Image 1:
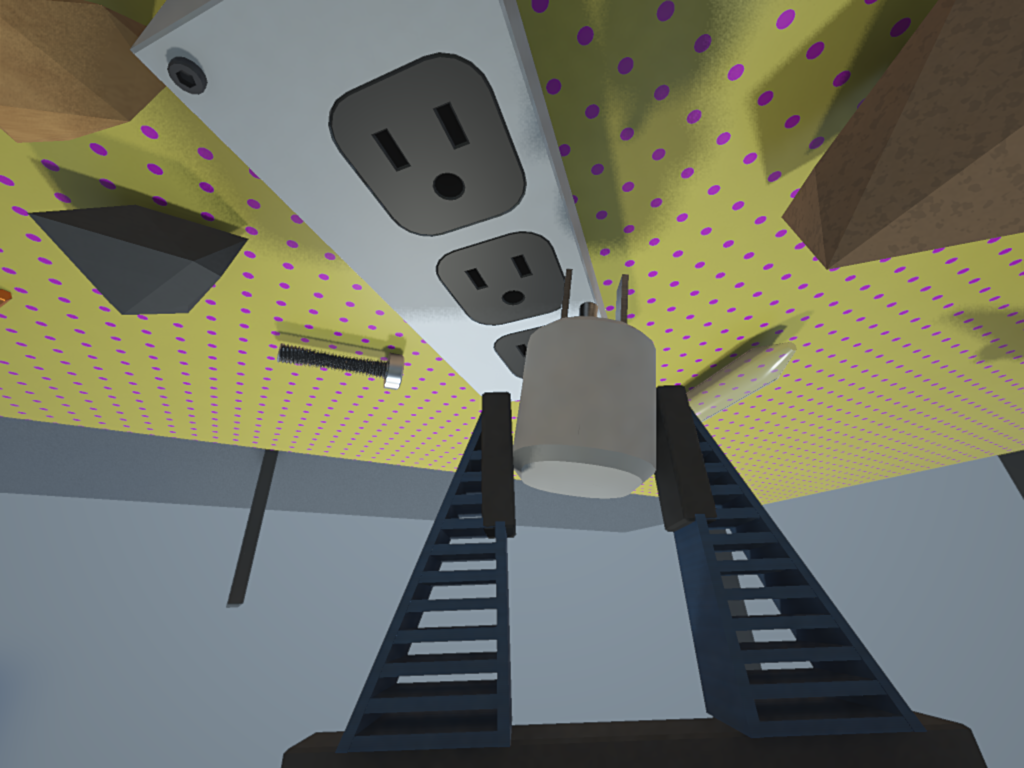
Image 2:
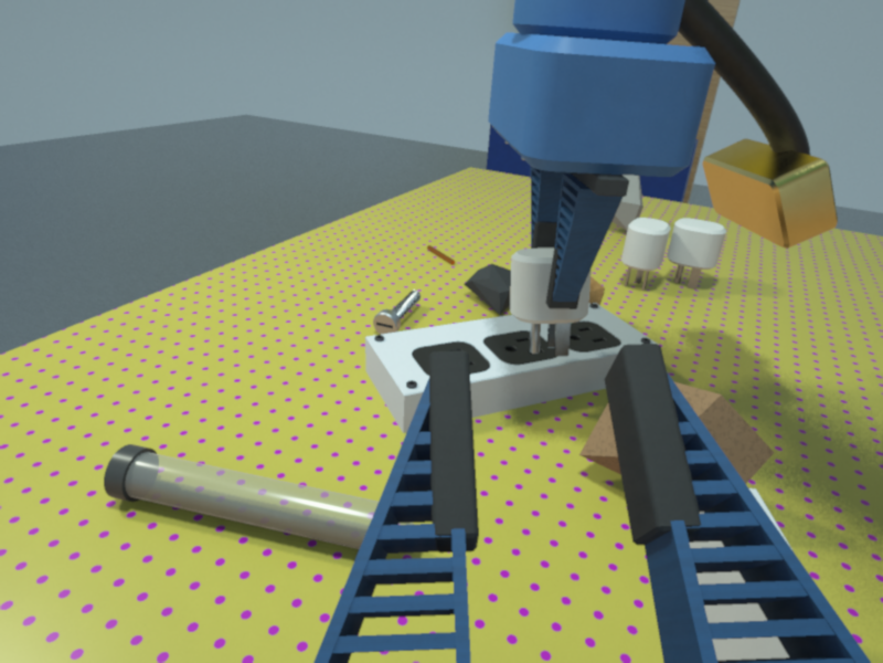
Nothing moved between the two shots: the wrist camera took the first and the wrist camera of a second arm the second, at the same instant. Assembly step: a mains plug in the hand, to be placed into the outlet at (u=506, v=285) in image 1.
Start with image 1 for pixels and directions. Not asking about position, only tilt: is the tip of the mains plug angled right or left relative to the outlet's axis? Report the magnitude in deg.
10° right

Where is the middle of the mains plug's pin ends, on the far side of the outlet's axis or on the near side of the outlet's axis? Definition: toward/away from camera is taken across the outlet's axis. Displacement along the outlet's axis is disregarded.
Near side

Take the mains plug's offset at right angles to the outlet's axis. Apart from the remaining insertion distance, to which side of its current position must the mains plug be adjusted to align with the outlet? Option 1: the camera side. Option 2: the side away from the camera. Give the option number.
2

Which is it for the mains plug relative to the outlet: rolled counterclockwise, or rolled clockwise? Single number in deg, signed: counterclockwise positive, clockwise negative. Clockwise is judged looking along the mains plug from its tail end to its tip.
-19

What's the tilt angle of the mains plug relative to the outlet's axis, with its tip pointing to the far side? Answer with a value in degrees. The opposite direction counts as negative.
-2

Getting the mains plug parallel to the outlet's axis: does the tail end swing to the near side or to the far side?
Near side
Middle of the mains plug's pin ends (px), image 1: [592, 292]
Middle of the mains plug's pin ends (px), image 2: [546, 351]
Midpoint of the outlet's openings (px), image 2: [520, 346]
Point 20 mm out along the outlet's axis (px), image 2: [525, 311]
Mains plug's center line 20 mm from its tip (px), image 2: [548, 310]
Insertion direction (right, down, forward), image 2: [-0.06, 0.88, 0.46]
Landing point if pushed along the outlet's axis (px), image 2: [544, 368]
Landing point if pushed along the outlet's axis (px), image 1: [587, 263]
